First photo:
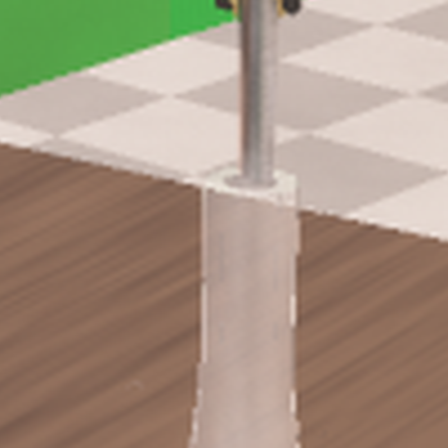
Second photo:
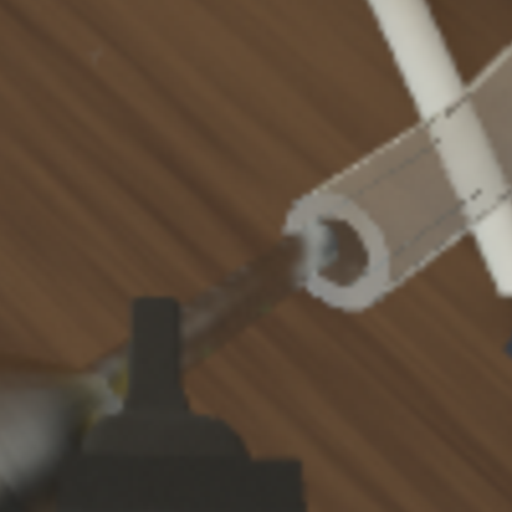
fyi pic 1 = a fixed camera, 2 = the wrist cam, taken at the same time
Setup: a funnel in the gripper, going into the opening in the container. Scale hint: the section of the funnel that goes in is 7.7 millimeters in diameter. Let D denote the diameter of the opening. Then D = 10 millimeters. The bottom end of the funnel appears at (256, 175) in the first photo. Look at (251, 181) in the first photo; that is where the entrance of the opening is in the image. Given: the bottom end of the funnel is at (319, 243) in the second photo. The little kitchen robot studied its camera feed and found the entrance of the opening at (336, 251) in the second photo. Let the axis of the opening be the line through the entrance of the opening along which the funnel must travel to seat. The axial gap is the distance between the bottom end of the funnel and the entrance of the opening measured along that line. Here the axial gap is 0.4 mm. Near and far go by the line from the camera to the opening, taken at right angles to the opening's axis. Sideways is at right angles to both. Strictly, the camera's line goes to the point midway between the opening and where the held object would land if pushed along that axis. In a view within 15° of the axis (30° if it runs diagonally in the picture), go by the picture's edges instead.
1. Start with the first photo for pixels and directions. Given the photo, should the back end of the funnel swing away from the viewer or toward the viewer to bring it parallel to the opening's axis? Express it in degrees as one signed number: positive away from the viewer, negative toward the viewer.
1
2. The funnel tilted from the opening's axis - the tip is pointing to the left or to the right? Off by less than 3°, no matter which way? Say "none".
none
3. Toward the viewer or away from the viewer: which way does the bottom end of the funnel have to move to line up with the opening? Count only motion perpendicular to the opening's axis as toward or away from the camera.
Toward
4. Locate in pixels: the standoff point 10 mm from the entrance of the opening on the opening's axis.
(253, 128)
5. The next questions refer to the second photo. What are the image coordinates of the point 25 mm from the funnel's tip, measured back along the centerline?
(203, 325)
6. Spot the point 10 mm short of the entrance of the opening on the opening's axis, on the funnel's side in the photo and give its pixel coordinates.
(291, 282)
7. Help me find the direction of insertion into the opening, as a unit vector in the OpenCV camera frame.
[0.65, -0.32, 0.69]
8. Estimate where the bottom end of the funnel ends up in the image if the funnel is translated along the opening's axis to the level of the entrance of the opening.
(321, 241)
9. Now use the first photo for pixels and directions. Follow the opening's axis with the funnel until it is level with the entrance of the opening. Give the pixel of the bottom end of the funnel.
(256, 177)
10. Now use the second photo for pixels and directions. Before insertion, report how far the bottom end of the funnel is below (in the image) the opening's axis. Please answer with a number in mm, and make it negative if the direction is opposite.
-2.2
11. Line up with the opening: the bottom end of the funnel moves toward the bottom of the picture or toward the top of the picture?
Down
